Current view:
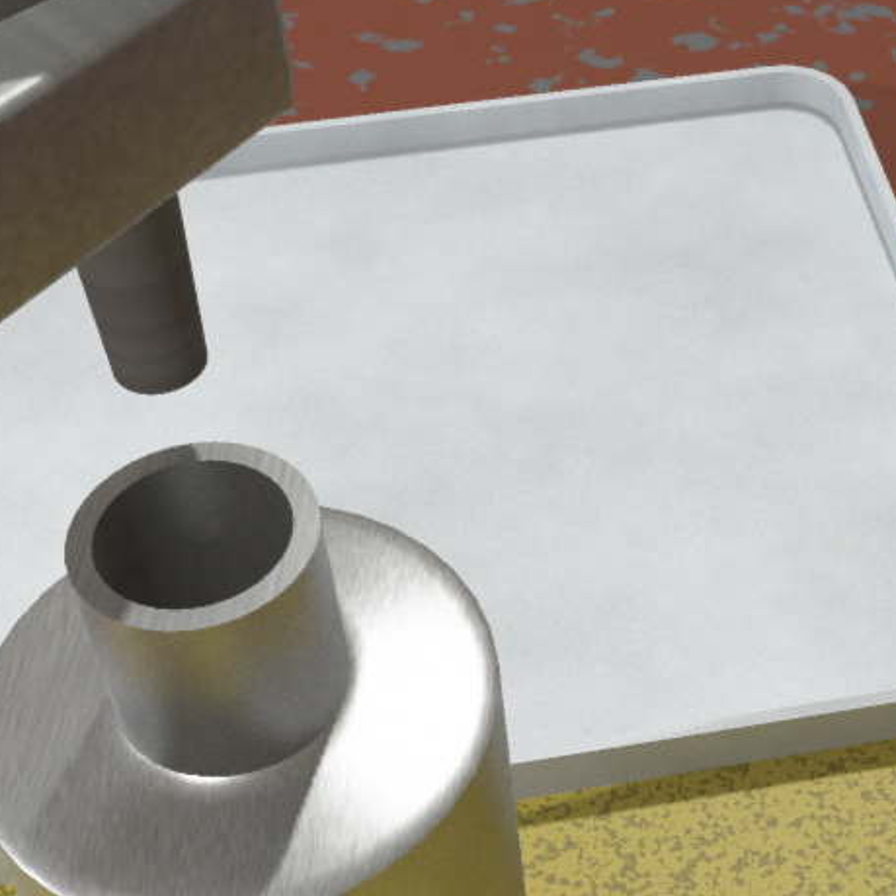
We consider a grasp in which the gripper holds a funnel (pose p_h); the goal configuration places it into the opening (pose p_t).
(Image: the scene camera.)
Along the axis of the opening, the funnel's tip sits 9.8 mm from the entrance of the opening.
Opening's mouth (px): [193, 532]
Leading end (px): [160, 361]
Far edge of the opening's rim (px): [175, 464]
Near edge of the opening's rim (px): [212, 604]
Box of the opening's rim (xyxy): [91, 460, 293, 609]
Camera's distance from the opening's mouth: 22.7 cm
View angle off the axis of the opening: 43.5°
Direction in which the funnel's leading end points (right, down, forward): [0.01, 0.70, 0.71]
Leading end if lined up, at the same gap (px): [176, 469]
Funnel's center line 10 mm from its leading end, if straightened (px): [142, 293]
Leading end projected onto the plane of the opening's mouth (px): [176, 424]
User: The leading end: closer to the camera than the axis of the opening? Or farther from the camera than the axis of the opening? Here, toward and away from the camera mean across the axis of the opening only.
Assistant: Farther
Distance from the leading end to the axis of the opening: 1.7 cm
